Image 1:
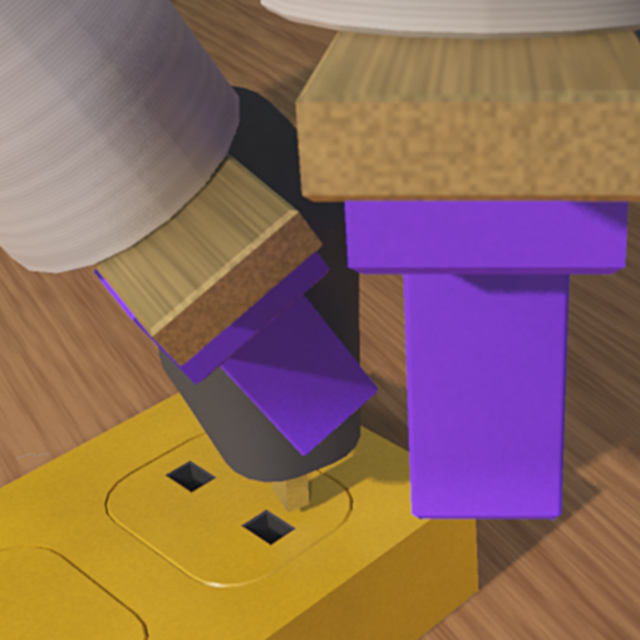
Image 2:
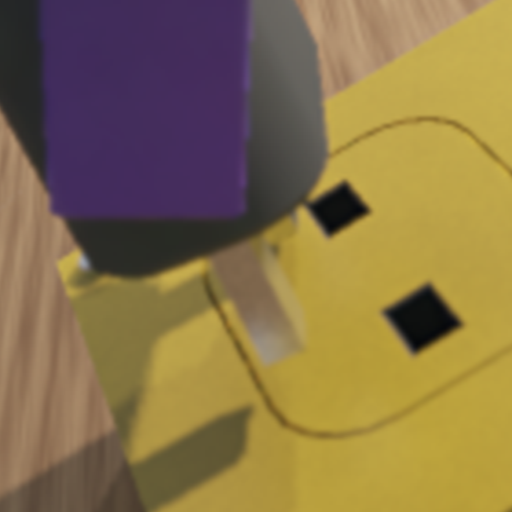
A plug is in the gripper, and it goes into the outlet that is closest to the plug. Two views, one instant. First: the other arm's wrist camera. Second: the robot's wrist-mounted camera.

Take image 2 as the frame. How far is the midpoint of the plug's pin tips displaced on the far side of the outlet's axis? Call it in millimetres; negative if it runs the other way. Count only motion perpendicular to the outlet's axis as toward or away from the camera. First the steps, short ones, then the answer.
Image 2: bottom at [285, 281], outlet at [376, 259]
Image 1: bottom at [263, 459], outlet at [228, 501]
Let g be the gap along the axis, d the offset away from image 2's camera, and s the offset to the right in image 2
s ≈ -9.0 mm
In image 2 it looks 2.2 mm out along the axis: 0.79 g + 0.61 d + 0.02 s = 2.2
In image 1 it looks 6.1 mm out along the axis: 0.79 g - 0.55 d - 0.29 s = 6.1
Solving: g = 3.8 mm, d = -1.0 mm
Answer: -1.0
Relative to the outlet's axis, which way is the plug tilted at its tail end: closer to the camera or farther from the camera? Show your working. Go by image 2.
If it were straight, the plug would be seen about 54° from end-on
It's seen about 63° from end-on
Its tail end leans 63 - 54 = 9° farther from the camera, so its bottom points closer to the camera
Answer: farther
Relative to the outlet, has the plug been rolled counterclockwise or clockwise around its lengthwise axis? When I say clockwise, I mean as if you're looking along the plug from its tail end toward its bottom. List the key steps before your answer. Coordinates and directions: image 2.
Across its bottom, its midline runs from [266, 288] to [303, 274]
Matched to the outlet, that would run from [267, 291] to [302, 271]
So it's rolled about 15° clockwise
Answer: clockwise
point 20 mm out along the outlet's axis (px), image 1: [210, 409]
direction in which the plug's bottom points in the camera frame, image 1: [-0.06, 0.73, 0.68]
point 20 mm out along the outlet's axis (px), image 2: [294, 107]
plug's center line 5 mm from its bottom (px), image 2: [263, 240]
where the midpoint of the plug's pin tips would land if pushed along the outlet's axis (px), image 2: [300, 308]
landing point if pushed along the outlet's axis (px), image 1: [266, 475]
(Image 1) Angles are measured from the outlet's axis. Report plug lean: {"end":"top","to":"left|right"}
{"end":"top","to":"right"}
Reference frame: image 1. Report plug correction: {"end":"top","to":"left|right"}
{"end":"top","to":"left"}
